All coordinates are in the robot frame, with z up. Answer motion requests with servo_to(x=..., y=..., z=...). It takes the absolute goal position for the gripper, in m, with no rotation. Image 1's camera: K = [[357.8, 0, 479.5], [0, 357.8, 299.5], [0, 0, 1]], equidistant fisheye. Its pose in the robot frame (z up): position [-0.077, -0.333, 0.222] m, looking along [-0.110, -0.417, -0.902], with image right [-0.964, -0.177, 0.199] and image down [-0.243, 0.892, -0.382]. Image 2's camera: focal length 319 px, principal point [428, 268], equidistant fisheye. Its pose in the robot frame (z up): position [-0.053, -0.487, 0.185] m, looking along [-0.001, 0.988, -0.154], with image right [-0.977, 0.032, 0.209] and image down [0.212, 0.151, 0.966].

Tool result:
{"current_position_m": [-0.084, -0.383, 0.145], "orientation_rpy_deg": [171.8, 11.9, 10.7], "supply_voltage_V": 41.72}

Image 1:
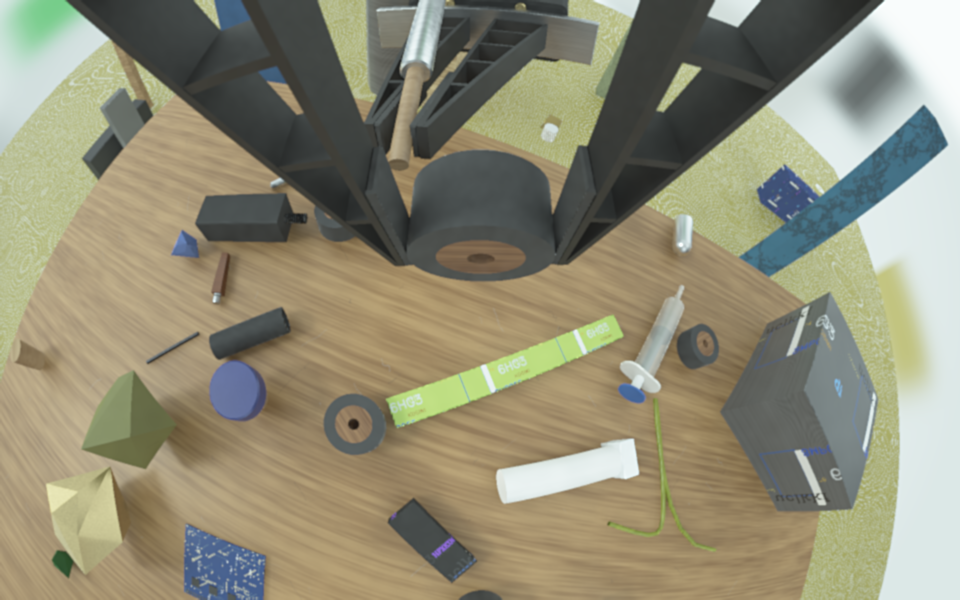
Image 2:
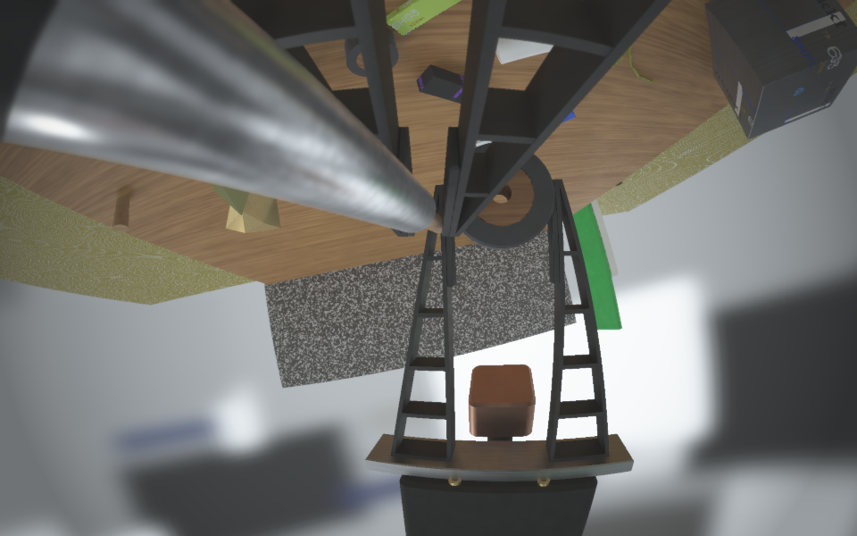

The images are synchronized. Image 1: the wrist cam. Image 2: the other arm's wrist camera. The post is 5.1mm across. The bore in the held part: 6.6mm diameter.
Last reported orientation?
[171.8, 11.9, 10.7]

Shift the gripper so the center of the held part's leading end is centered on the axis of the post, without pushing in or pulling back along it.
servo_to(x=-0.063, y=-0.378, z=0.150)
